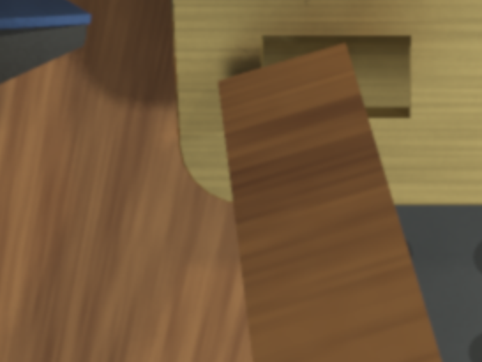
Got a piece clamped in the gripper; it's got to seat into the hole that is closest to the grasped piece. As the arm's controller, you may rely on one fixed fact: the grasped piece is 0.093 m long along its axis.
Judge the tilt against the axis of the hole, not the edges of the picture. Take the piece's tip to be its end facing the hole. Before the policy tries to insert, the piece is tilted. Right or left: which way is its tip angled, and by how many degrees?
Left, 9 degrees

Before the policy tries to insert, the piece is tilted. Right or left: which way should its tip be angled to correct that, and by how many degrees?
Right, 9 degrees

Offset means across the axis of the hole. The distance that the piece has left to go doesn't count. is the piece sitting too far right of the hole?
no

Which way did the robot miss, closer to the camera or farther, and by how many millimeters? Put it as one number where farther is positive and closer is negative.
+2.3 mm

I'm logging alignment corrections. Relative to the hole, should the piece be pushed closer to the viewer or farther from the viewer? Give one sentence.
It should be pushed closer to the viewer.

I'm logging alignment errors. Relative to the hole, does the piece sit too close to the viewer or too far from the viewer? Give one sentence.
It sits too far from the viewer.

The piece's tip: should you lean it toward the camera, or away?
away

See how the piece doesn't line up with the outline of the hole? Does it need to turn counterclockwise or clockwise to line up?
clockwise
